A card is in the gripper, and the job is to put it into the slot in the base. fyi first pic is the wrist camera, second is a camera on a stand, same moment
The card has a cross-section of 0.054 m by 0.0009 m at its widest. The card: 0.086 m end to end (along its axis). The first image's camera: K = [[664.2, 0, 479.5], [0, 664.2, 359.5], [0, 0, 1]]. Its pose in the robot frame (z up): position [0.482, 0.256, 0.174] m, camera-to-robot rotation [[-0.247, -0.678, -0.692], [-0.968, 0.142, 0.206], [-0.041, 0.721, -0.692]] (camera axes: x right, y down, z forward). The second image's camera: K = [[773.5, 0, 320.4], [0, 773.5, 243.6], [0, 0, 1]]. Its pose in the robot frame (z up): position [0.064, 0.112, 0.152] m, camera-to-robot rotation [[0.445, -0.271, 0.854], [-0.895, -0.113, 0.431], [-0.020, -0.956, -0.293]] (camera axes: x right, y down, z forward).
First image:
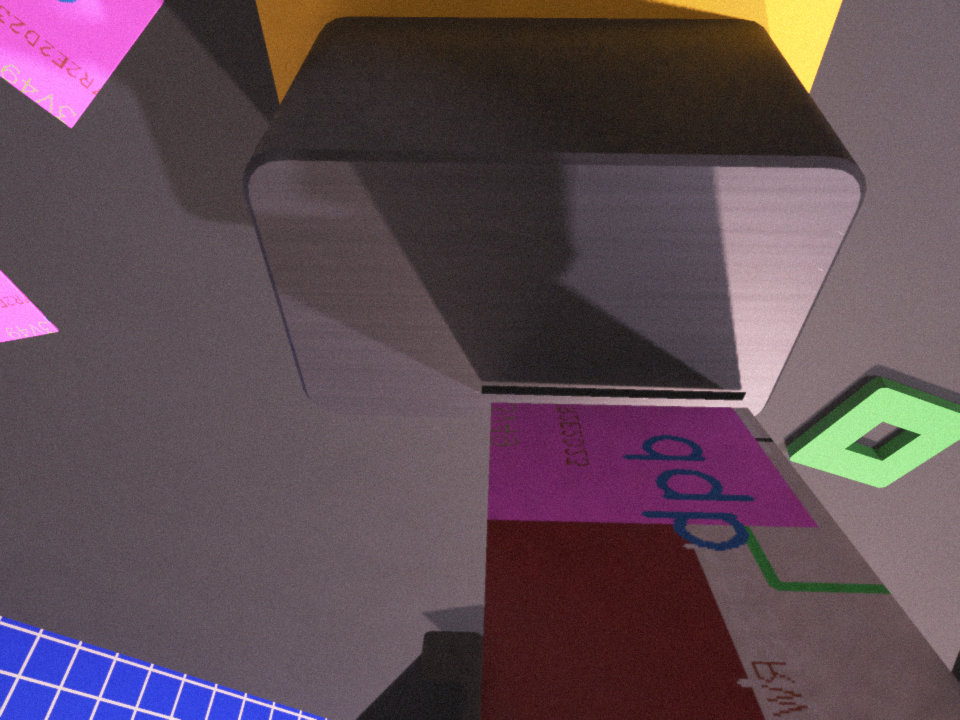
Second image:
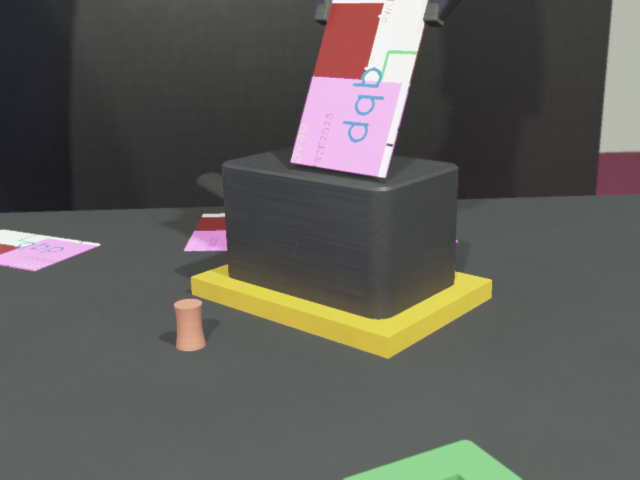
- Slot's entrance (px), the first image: [612, 393]
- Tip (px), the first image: [618, 406]
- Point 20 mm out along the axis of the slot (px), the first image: [622, 471]
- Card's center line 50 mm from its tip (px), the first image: [675, 562]
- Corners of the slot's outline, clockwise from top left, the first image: [481, 385], [746, 392], [742, 400], [481, 393]
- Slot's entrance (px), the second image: [335, 175]
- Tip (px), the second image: [335, 169]
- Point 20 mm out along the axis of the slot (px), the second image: [334, 130]
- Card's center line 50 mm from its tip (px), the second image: [363, 61]
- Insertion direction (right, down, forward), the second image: [0.02, 0.96, 0.29]
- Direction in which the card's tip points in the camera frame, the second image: [-0.25, 0.97, -0.02]
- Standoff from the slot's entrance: 2.8 mm
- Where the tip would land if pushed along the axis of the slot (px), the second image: [335, 176]
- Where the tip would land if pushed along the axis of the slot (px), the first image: [617, 396]
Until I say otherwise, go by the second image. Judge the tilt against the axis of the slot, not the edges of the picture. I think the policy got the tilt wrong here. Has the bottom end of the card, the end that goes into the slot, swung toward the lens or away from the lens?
toward
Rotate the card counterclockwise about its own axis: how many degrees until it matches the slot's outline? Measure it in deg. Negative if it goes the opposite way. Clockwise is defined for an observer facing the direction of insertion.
0.0
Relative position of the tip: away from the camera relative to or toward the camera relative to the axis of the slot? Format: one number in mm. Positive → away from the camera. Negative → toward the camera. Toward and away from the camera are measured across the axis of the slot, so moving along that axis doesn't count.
-1.6
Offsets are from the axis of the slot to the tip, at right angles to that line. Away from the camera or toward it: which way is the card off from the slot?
toward
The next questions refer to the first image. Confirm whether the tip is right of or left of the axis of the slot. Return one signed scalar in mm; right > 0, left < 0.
1.0
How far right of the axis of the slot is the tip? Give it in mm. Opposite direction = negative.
1.0
